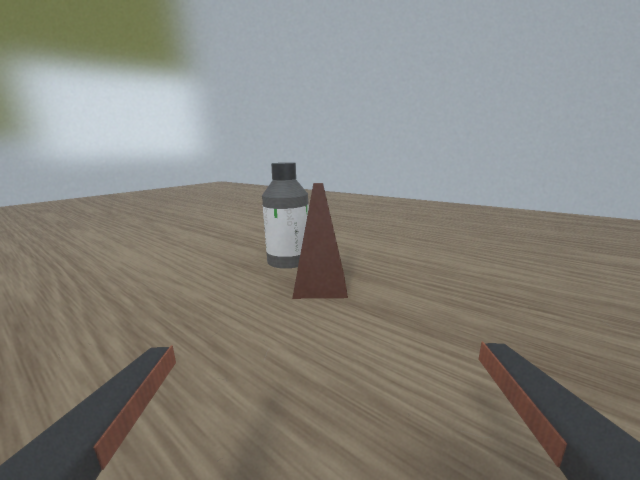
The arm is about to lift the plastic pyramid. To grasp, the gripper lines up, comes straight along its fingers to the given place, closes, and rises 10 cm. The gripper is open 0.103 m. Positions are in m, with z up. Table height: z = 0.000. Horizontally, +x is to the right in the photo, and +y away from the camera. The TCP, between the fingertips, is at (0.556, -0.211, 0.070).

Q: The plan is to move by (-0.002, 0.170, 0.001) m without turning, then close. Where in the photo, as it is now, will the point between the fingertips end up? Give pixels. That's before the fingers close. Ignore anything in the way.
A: (320, 223)

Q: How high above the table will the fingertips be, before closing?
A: 0.071 m

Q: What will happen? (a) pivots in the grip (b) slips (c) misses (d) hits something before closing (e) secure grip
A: c
